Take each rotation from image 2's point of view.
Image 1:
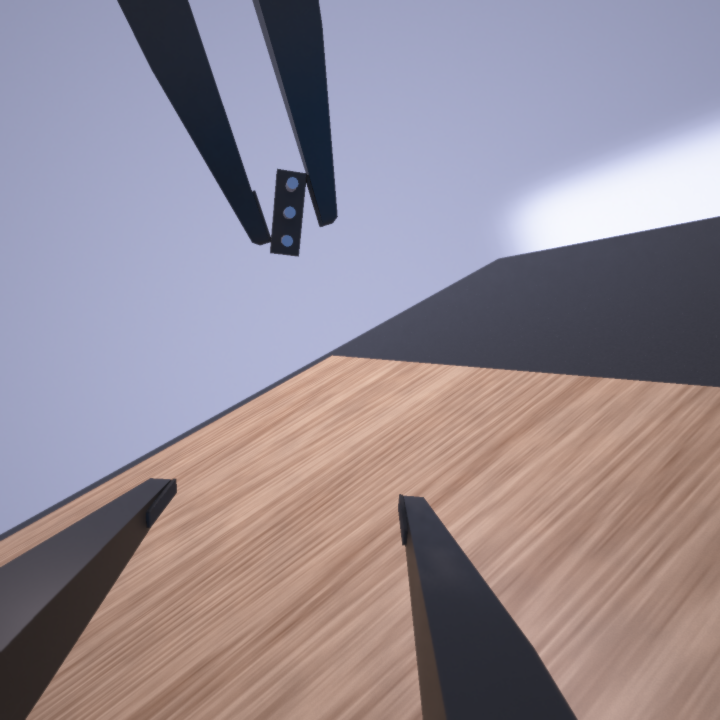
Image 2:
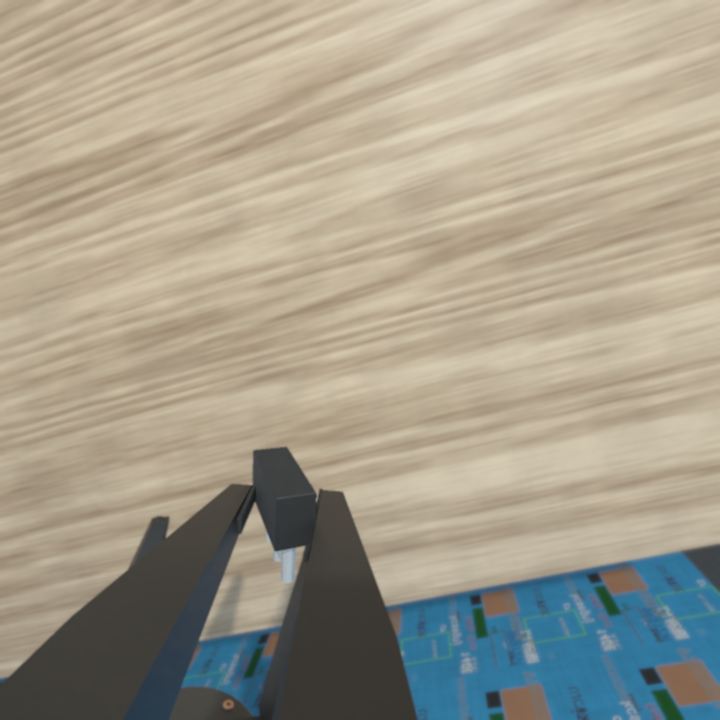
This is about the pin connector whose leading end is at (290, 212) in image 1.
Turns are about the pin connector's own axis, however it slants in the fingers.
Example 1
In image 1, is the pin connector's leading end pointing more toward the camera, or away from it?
Toward
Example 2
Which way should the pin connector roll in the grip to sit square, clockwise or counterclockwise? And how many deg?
Clockwise, 24°
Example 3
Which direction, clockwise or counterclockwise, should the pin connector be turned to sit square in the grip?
Clockwise
